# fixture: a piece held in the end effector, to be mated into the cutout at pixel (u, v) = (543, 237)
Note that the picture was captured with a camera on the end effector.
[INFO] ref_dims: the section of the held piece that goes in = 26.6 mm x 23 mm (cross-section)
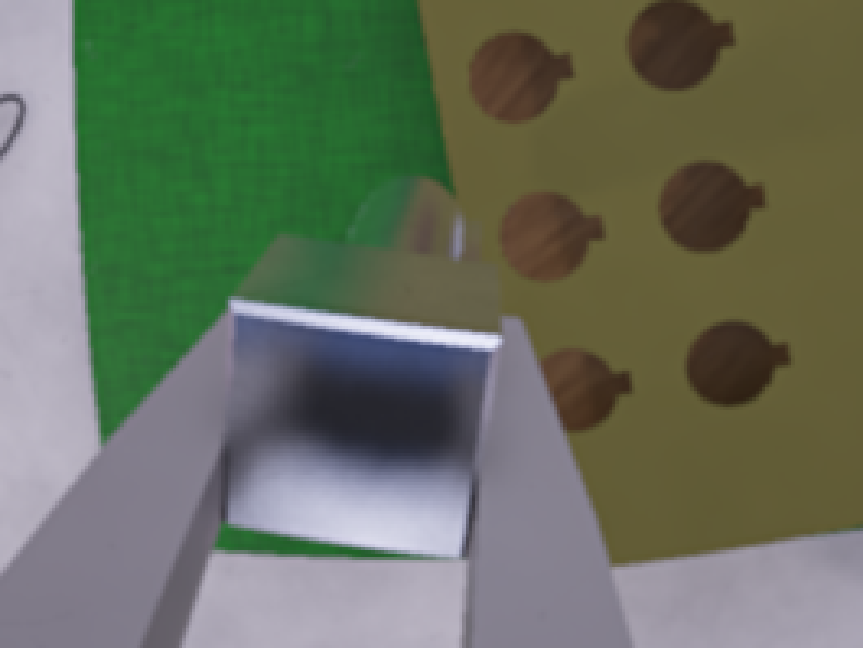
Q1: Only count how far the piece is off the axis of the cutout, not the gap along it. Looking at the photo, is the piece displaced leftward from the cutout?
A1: Yes

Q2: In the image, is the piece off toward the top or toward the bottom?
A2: Top

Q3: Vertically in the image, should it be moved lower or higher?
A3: Lower

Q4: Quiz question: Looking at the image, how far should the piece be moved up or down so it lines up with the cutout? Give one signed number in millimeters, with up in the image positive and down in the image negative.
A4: -6.6 mm

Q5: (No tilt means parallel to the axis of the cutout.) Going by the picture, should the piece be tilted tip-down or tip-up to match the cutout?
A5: tip-down

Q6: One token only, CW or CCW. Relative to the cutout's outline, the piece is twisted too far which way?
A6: CW

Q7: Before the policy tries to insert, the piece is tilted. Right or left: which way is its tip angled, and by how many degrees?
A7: Left, 11 degrees

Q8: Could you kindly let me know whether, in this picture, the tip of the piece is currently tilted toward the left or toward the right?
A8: The tip is tilted toward the left.
